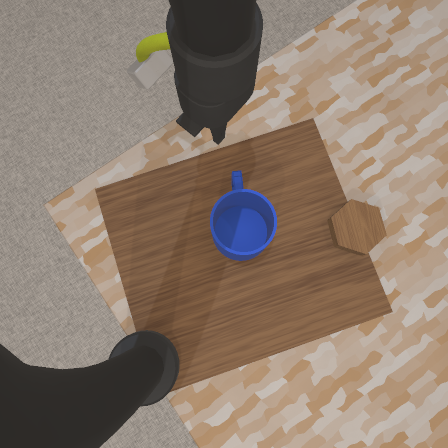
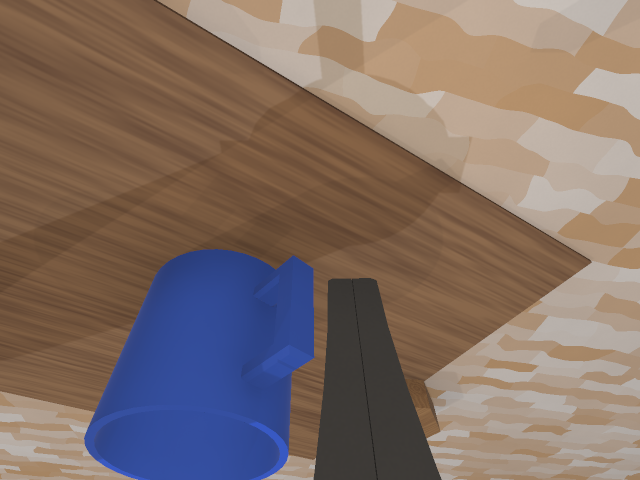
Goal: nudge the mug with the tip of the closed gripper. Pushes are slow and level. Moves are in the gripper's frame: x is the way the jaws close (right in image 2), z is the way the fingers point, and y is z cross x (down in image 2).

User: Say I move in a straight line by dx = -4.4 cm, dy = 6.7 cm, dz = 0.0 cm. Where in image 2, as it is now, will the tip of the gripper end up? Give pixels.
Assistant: [225, 410]

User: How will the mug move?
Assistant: It slides along with almost no turn.

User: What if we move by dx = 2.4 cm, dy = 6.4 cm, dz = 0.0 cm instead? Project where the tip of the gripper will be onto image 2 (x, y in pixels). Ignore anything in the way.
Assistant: [404, 402]

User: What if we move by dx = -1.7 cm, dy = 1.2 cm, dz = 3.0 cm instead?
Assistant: [294, 248]

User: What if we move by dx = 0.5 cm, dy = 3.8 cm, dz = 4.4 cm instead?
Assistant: [348, 273]

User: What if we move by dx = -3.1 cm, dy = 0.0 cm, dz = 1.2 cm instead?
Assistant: [240, 258]

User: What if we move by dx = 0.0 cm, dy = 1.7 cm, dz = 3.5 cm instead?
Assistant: [340, 250]

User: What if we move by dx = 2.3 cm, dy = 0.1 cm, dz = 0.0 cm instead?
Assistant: [433, 288]
